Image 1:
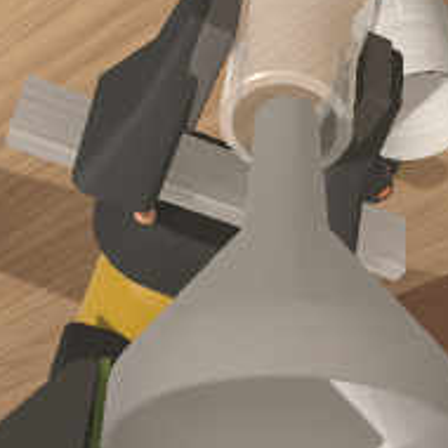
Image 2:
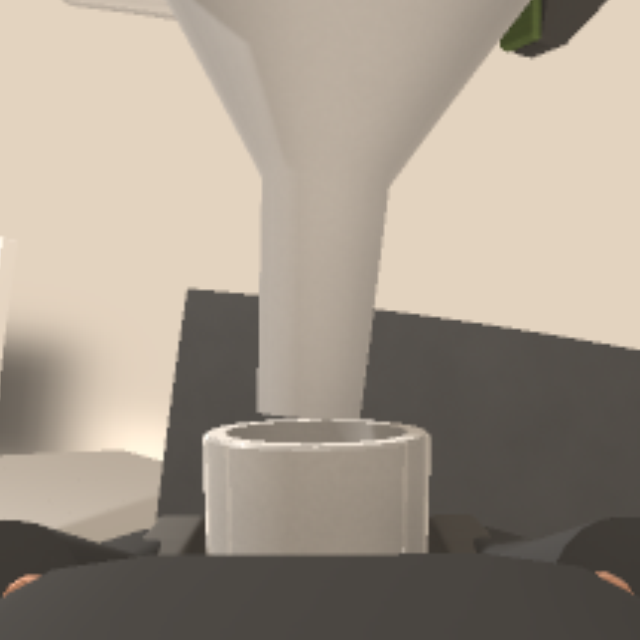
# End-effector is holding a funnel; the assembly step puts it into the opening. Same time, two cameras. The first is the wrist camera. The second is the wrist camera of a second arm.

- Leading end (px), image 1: (286, 121)
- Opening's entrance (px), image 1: (285, 128)
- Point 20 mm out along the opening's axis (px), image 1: (275, 209)
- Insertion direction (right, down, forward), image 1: [0.08, -0.88, 0.46]
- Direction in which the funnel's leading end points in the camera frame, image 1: [0.00, -0.89, 0.46]
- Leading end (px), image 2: (308, 414)
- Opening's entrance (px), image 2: (316, 430)
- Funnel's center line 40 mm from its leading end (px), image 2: (333, 81)
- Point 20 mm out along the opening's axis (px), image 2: (315, 251)
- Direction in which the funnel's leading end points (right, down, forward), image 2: [-0.07, 0.98, 0.16]
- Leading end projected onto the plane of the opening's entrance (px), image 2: (308, 427)
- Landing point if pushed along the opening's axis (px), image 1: (287, 116)
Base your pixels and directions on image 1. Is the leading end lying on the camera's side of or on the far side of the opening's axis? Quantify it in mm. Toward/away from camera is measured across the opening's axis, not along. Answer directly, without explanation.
Camera's side, 3 mm
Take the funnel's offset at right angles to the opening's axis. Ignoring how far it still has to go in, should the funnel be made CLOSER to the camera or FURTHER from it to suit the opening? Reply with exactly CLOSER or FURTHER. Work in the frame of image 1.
FURTHER
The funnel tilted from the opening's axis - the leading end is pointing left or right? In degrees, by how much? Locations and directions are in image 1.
Left, 5°
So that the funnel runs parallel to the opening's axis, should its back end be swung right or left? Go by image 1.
Left
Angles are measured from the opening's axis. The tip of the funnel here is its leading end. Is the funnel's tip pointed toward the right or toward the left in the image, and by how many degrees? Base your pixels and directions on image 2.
Toward the left, 4°
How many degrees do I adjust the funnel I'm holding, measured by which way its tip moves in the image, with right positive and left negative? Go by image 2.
4°
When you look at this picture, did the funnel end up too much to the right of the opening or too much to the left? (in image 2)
left
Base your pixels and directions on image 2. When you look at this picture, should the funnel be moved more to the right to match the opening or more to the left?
right
